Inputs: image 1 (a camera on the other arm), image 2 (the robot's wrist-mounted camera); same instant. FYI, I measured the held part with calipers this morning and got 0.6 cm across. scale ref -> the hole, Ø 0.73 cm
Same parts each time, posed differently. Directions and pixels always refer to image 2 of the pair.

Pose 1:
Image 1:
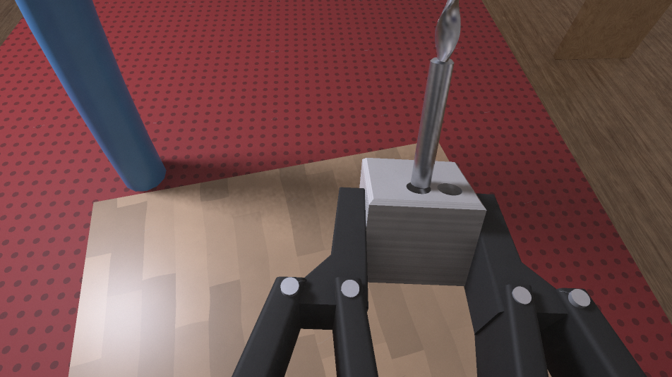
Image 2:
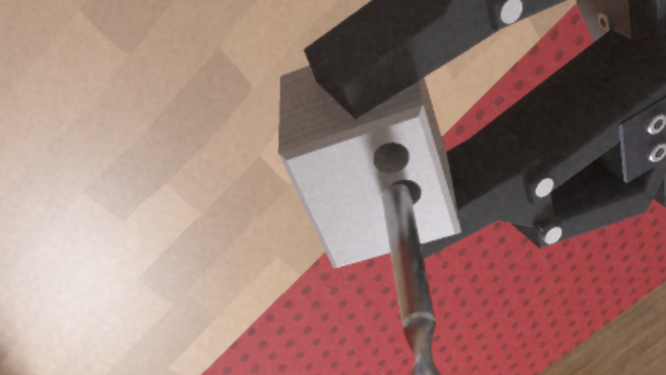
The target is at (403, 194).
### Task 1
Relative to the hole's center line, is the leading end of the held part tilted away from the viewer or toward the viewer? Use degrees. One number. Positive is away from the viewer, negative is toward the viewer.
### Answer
0

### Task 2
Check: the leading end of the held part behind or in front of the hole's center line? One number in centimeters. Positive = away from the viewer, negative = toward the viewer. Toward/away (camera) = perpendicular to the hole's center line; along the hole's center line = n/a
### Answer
0.0

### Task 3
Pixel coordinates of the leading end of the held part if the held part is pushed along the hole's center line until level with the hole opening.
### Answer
(395, 193)

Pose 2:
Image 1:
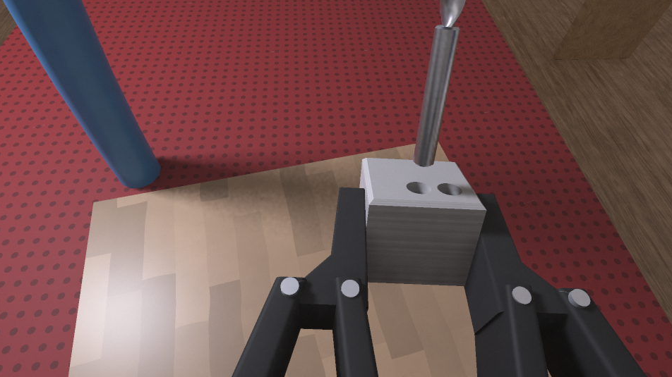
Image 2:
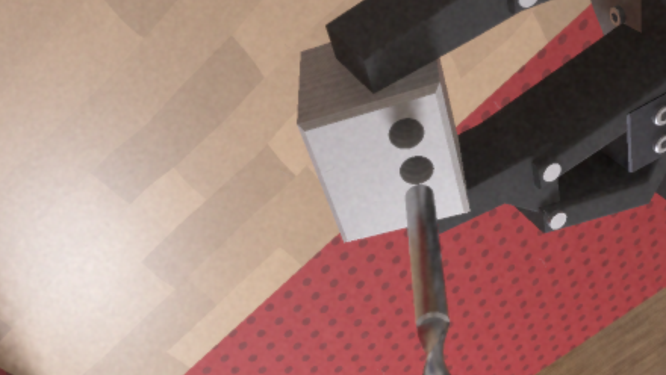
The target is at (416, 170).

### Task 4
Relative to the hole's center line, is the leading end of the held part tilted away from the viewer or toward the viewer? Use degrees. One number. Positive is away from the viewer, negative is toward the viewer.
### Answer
0

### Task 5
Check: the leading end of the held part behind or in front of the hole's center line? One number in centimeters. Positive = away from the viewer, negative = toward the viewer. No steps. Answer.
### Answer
0.0

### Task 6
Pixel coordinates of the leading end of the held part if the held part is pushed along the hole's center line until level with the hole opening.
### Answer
(416, 170)

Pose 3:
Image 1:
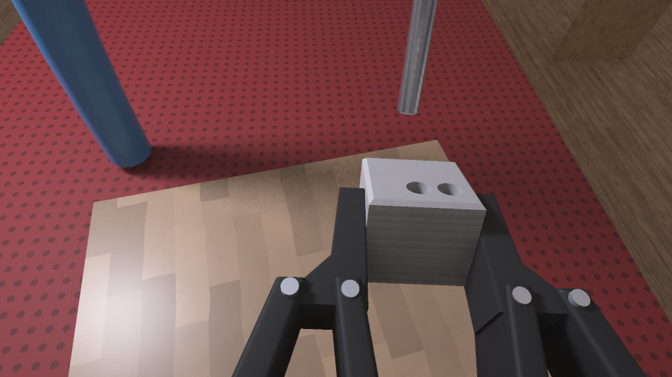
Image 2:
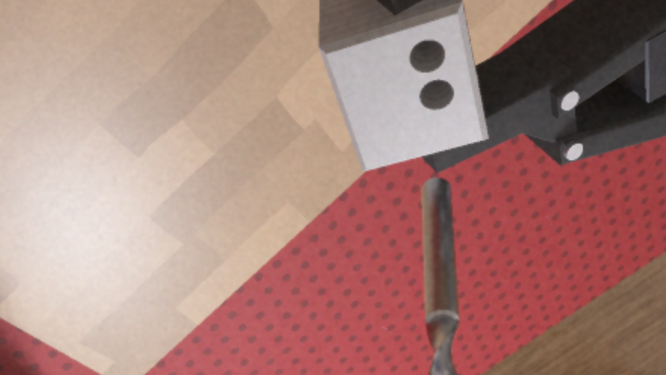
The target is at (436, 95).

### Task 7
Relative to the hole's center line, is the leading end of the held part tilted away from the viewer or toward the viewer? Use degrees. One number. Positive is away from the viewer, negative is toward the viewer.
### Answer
1

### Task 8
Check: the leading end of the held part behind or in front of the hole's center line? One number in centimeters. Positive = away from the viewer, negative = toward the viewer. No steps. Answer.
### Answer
0.6

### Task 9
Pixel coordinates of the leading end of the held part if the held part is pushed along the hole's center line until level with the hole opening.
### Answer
(429, 122)

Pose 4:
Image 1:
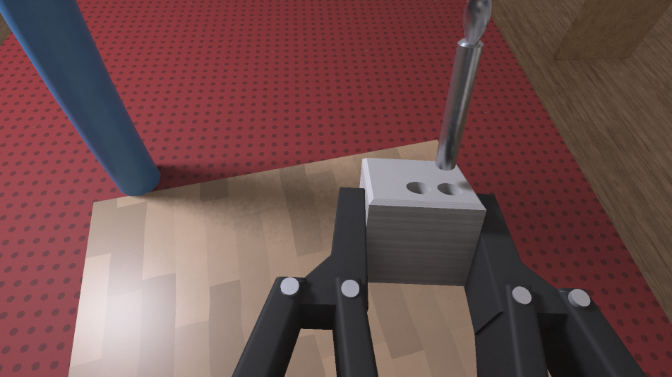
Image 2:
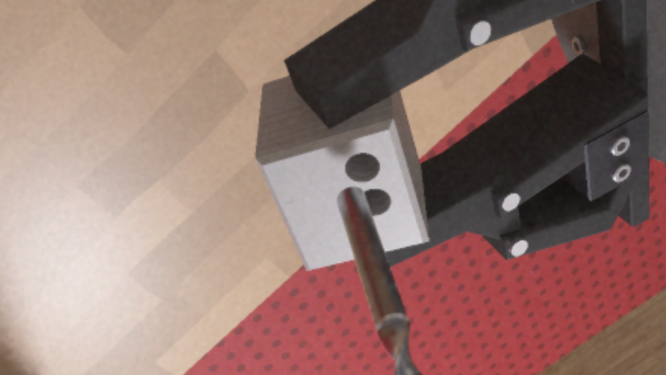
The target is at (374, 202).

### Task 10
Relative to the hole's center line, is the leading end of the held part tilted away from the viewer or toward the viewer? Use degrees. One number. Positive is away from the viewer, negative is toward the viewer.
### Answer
-1

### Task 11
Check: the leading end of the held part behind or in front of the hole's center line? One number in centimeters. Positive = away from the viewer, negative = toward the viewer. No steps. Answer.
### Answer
-0.7

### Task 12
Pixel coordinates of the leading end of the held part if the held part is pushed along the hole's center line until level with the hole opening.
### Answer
(349, 178)

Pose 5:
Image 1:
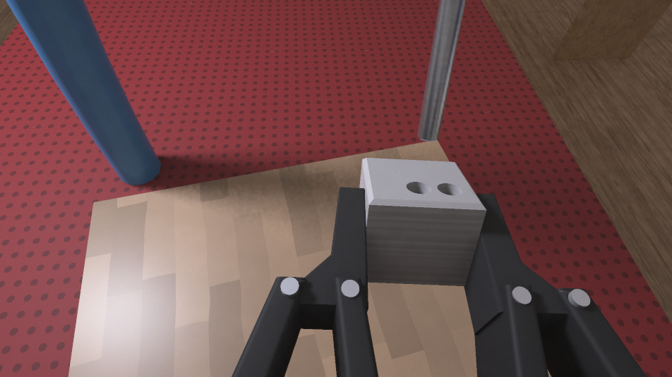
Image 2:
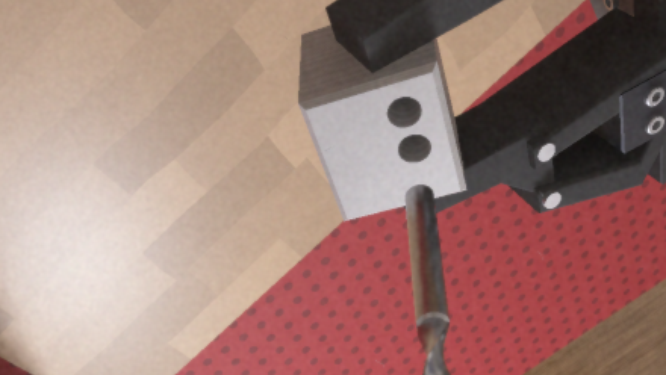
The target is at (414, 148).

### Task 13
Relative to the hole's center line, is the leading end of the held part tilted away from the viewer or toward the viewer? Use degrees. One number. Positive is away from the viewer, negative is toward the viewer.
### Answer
0

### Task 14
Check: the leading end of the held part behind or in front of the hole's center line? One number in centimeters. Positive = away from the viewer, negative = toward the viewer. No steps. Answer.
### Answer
0.0

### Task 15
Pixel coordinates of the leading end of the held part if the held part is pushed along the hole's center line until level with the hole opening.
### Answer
(414, 148)

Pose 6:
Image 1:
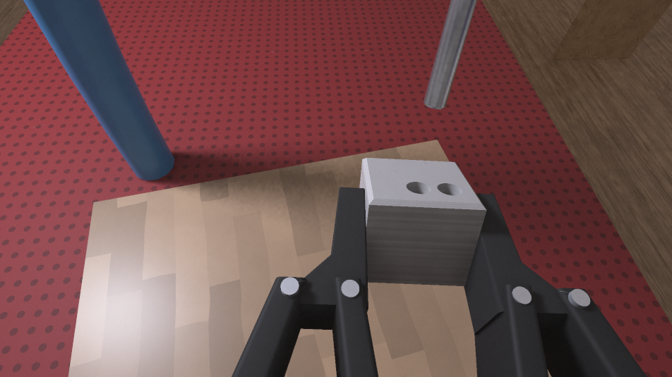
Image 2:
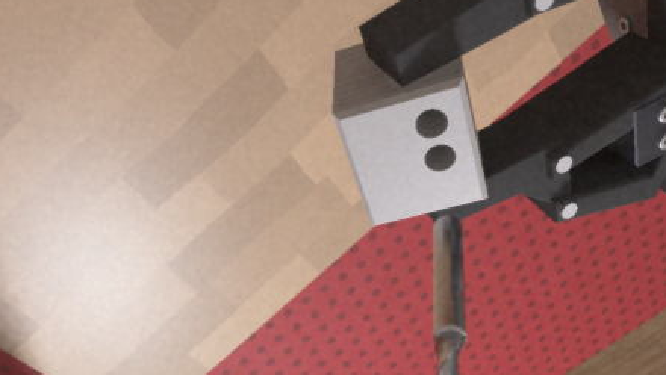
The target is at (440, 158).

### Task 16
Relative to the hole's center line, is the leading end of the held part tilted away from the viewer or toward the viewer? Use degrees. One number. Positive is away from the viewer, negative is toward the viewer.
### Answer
6

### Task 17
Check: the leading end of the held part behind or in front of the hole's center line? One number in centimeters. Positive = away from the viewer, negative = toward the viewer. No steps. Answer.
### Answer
0.0

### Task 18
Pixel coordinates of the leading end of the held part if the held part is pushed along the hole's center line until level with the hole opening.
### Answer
(440, 157)
